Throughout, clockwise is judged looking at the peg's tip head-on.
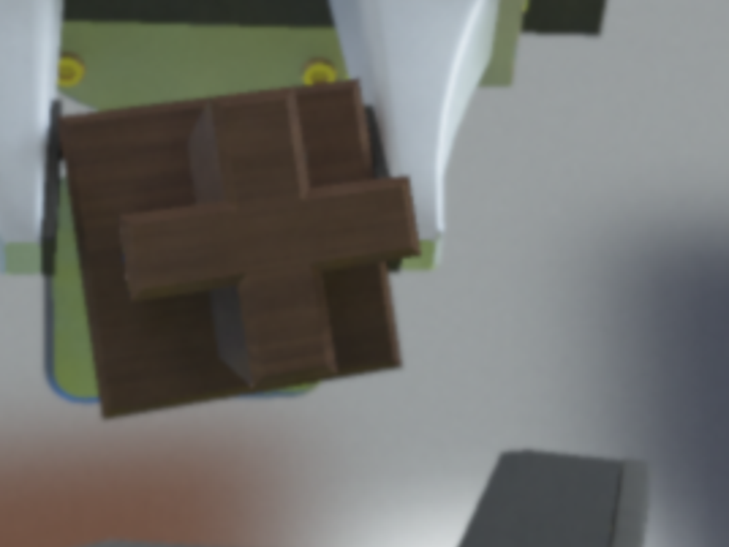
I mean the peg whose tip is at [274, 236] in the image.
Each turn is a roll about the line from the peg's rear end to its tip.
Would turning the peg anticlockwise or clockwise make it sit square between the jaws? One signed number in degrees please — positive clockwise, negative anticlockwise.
8
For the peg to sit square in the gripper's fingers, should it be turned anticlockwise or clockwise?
clockwise
